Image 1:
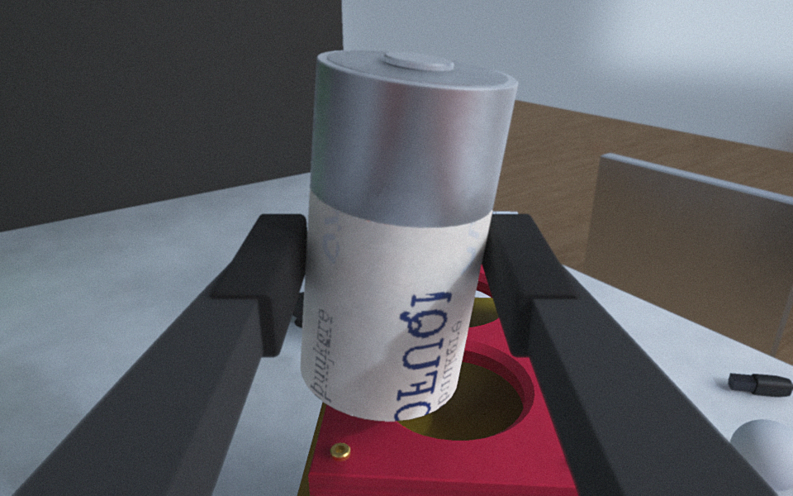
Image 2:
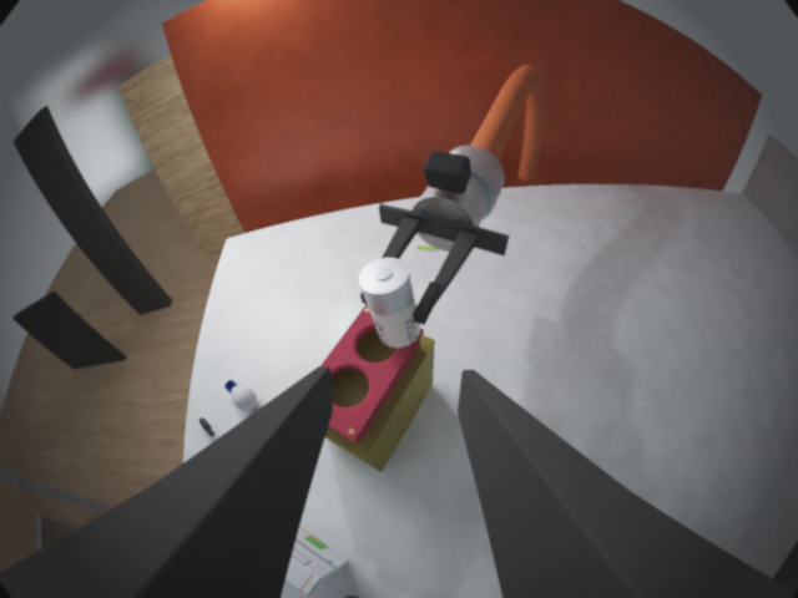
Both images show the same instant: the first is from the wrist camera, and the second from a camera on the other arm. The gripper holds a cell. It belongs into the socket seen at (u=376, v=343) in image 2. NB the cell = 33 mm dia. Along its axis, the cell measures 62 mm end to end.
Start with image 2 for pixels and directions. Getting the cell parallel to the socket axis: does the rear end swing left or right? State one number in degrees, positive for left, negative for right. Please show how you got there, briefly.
Bottom at [399, 330]
50 mm back along its center line: [386, 286]
If it were straight, that would be at [393, 289]
The difference has a component of 6.0 px left
At about 1.52 px/mm, that's 6.0 / 1.52 = 3.9 mm
Its rear end leans asin(3.9 / 50) = 4° that way, so its bottom points right
So: -4
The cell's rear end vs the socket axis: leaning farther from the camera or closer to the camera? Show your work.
Bottom at [399, 330]
50 mm back along its center line: [386, 286]
If it were straight, that would be at [393, 289]
The difference has a component of 5.0 px farther from the camera
At about 1.15 px/mm, that's 5.0 / 1.15 = 4.3 mm
Its rear end leans asin(4.3 / 50) = 5° that way, so its bottom points closer to the camera
So: Farther
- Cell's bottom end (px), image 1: [379, 366]
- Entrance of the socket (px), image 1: [451, 382]
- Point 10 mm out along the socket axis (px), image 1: [453, 347]
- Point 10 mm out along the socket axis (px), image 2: [374, 337]
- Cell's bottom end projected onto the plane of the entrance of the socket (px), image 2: [400, 338]
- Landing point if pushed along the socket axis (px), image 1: [380, 417]
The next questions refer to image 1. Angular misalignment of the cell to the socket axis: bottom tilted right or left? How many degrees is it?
7° left
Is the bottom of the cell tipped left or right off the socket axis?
Left
